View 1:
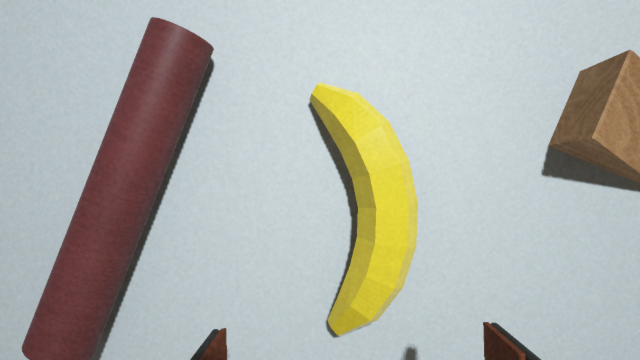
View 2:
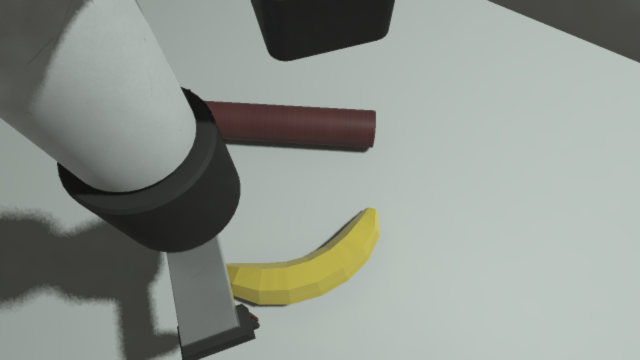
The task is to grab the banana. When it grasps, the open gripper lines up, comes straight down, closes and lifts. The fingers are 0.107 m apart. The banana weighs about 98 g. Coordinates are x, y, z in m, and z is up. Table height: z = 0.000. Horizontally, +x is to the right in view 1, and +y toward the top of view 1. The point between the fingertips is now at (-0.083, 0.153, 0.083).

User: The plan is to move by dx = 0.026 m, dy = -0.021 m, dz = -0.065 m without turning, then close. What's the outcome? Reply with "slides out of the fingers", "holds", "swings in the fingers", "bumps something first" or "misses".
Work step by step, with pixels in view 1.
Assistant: Open fingertips: (300, 340) and (483, 336)
Their height above the table: 0.018 m
Way in: clear.
The fingers overlap it by 0.004 m from their tips.
They meet a corner or a slope.
That's too steep for friction to hold.
Answer: slides out of the fingers

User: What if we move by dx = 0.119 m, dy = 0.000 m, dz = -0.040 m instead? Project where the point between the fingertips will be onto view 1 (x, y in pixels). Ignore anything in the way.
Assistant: (580, 318)

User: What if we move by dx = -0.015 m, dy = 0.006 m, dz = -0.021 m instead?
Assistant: (318, 317)

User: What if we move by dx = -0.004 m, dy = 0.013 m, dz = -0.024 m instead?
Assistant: (343, 302)
